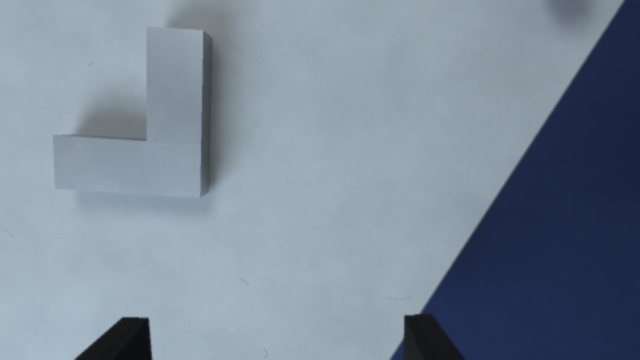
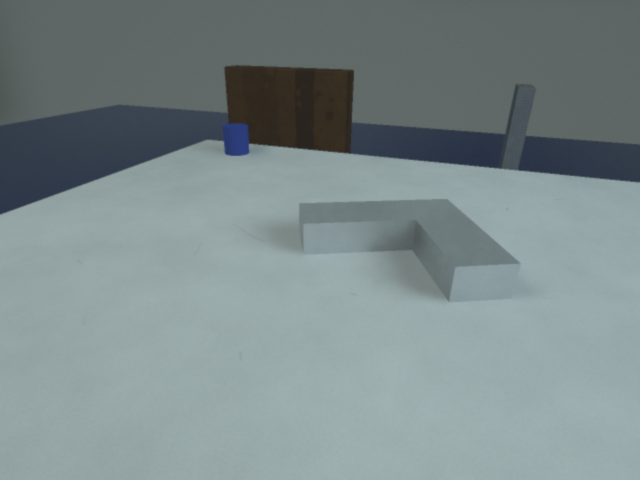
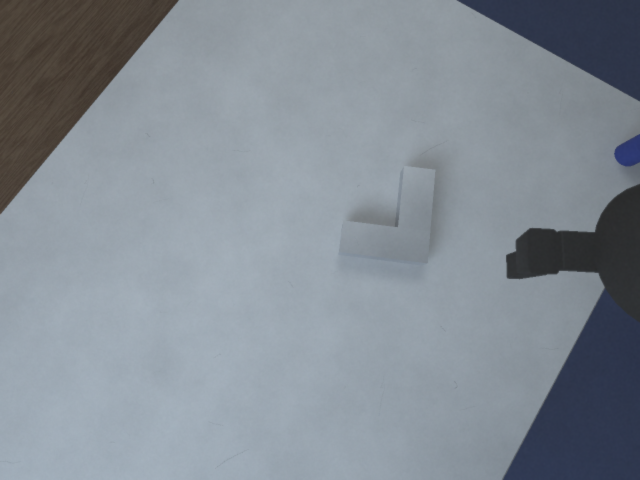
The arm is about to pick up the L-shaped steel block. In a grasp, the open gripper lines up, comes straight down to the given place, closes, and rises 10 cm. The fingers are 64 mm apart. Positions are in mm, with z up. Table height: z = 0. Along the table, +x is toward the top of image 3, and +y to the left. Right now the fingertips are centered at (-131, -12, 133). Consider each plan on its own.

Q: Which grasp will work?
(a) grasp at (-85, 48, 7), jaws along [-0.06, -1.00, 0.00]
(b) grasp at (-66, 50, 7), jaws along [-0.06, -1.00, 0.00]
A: (b)

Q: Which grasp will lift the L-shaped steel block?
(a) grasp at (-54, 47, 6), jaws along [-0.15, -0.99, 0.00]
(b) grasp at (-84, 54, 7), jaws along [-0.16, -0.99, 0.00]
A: (a)

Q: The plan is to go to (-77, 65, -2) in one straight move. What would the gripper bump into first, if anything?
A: The L-shaped steel block

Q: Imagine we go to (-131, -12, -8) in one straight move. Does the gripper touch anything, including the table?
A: Yes.

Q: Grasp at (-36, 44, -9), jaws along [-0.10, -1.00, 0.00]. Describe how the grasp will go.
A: A finger hits the table on the way in.

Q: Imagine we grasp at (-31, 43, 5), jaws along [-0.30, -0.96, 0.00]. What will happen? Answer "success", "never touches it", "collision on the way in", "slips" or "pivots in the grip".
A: pivots in the grip
